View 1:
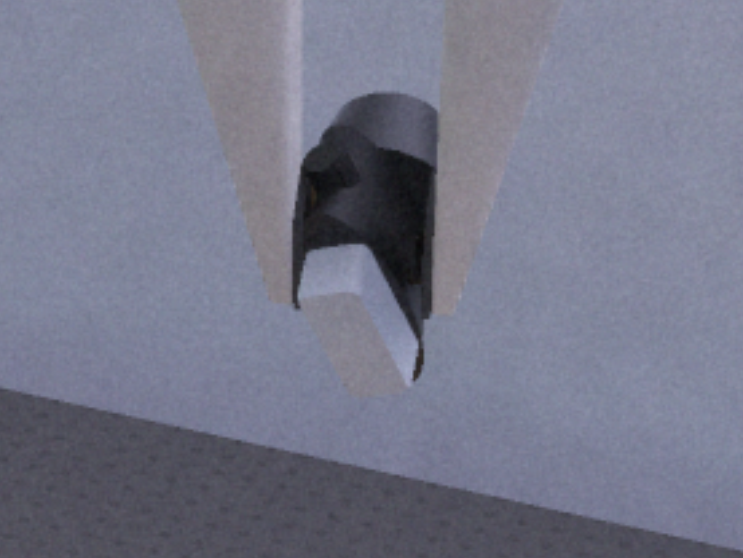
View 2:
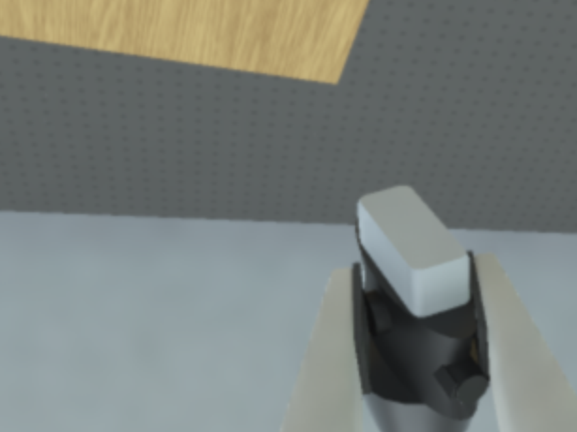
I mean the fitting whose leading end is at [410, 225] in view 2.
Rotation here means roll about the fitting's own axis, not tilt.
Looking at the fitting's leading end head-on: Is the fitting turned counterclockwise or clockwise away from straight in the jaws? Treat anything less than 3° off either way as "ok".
counterclockwise

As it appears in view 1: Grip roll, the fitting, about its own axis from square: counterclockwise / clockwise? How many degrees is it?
counterclockwise, 21°
